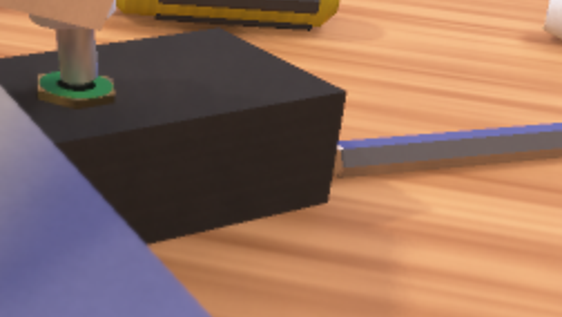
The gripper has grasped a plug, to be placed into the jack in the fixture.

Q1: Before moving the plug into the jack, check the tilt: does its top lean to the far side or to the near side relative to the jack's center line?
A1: near side

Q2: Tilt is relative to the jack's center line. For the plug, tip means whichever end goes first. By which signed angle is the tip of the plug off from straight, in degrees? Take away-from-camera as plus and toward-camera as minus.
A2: +7°

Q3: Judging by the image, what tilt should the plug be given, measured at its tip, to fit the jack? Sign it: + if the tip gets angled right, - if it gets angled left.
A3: -9°

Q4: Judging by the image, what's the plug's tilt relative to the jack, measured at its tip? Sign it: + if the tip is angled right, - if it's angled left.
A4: 9°

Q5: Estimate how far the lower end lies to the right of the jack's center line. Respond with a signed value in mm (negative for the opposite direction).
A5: 0.5

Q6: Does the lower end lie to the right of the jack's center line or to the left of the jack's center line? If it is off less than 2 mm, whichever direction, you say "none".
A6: none

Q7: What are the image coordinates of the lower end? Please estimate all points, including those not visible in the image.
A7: x=80, y=80

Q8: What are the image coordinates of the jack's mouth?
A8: x=76, y=84

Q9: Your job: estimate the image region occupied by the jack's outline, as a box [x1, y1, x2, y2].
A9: [56, 77, 95, 91]

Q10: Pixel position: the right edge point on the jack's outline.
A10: x=95, y=85

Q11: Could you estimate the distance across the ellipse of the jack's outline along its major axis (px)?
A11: 40 px

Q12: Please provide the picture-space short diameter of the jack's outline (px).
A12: 14 px

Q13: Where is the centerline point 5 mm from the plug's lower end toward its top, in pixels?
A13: x=76, y=49

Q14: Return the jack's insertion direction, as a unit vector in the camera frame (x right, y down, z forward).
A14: [-0.06, 0.91, 0.41]

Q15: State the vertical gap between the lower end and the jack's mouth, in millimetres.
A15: 0.5 mm

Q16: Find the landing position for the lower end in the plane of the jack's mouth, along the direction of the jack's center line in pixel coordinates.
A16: x=79, y=83
